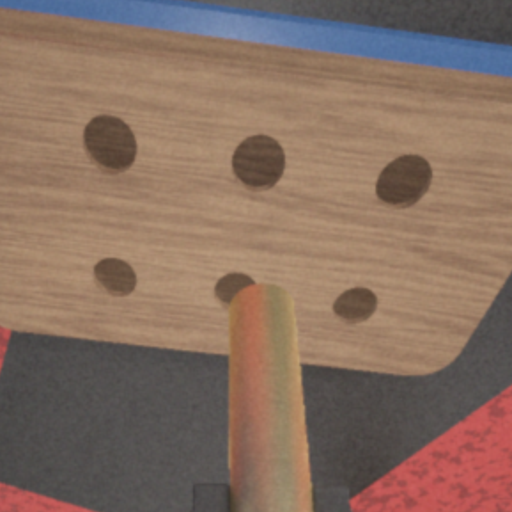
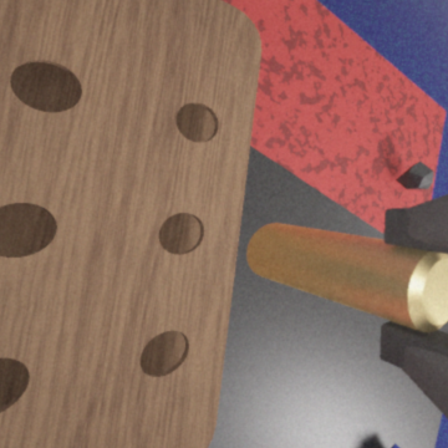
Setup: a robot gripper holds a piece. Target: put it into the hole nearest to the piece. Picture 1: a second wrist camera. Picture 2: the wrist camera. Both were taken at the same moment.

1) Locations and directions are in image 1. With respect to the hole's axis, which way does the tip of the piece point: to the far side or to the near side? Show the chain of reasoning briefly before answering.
If it were straight, the piece would be seen about 37° from end-on
It's seen about 41° from end-on
Its back end leans 41 - 37 = 4° to the far side, so its tip points to the near side
So: near side

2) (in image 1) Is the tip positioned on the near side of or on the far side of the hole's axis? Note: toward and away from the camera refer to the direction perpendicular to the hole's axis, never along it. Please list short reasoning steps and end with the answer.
Image 1: tip at (261, 305), hole at (258, 164)
Image 2: tip at (270, 249), hole at (182, 233)
Let g be the gap along the axis, d the offset away from image 1's camera, and s the offset to the right in image 1
s ≈ 0.7 mm
In image 1 it looks 33.0 mm out along the axis: 0.43 g + 0.9 d = 33.0
In image 2 it looks 25.5 mm out along the axis: 0.39 g - 0.88 d + 0.27 s = 25.5
Solving: g = 71.0 mm, d = 2.7 mm
So: far side

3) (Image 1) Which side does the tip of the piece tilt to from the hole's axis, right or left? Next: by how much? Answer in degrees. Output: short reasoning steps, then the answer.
Tip at (261, 305)
50 mm back along its center line: (268, 458)
If it were straight, that would be at (261, 448)
The difference has a component of 6.9 px right
At about 4.46 px/mm, that's 6.9 / 4.46 = 1.5 mm
Its back end leans asin(1.5 / 50) = 2° that way, so its tip points left
So: left, 2°

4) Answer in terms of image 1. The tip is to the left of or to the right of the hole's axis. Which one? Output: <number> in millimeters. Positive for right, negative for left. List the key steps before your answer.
Tip at (261, 305), hole at (258, 164)
Gap along the axis ≈ 71.6 mm
Pushed straight in, it lands at (260, 172)
Its miss has a component of 2.1 px right
Scale that way ≈ 2.94 px/mm
Offset = 2.1 / 2.94 = 0.7 mm
So: +0.7
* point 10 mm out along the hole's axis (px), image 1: (258, 179)
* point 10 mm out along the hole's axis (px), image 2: (192, 234)
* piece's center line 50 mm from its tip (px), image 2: (373, 274)
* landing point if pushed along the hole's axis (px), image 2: (175, 236)
